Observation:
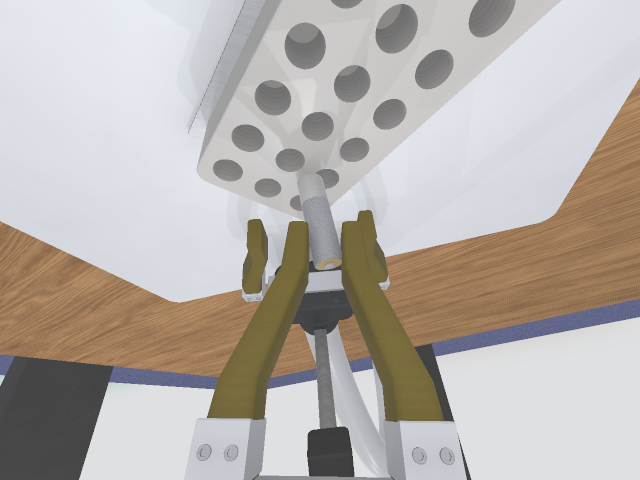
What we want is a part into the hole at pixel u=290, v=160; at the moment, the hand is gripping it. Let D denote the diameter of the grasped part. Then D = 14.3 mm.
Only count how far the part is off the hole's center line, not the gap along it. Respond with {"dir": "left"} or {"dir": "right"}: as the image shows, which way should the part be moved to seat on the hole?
{"dir": "left"}
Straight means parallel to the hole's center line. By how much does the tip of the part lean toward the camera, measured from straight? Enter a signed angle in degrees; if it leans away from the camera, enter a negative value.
7°
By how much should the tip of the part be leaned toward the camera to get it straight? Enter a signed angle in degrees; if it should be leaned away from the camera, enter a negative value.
-7°
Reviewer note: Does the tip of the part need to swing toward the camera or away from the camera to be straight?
The tip needs to swing 7° away from the camera.
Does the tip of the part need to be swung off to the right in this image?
Yes.
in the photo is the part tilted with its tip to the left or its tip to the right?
left
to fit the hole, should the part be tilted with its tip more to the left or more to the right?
right
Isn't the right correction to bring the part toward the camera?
Yes
